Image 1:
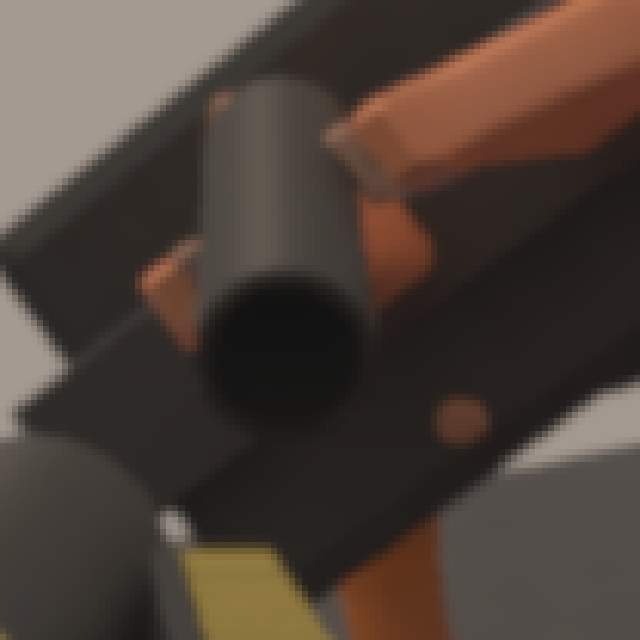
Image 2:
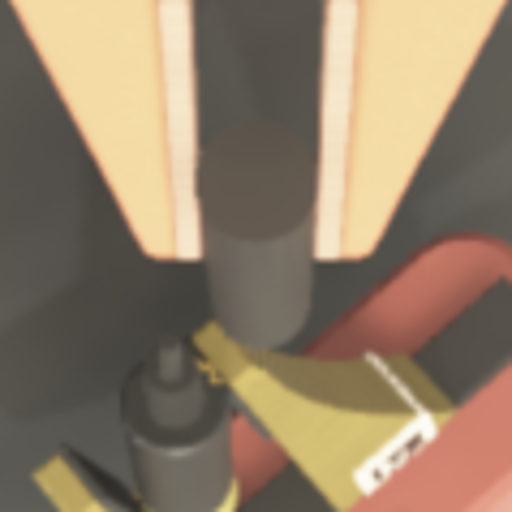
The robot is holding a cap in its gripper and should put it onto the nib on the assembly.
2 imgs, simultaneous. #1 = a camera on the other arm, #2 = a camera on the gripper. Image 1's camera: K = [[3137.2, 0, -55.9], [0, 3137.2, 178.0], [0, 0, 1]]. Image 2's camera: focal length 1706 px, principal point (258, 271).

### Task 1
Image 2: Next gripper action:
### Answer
Tilt the cap's tail end 11° away from the camera, pivoting on its leading end. Shift the cap 11.0 mm left and 0.6 mm toward the camera. Then push it straight on.
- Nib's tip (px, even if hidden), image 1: (104, 481)
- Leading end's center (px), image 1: (285, 357)
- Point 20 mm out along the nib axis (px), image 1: (158, 410)
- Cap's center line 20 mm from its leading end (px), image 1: (282, 257)
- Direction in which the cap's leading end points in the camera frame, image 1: [-0.10, 0.27, -0.96]
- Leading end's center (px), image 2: (260, 301)
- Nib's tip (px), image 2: (167, 342)
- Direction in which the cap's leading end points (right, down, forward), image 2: [0.01, 0.24, 0.97]
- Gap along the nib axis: 9.2 mm
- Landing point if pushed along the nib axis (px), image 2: (260, 332)
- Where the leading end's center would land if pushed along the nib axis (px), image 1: (266, 387)

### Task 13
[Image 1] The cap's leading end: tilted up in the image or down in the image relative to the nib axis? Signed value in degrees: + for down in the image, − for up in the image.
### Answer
8

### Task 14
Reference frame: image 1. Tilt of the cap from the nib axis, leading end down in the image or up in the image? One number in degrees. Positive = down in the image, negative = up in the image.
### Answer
8

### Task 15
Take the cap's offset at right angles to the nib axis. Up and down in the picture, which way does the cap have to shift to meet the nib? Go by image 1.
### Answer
Down
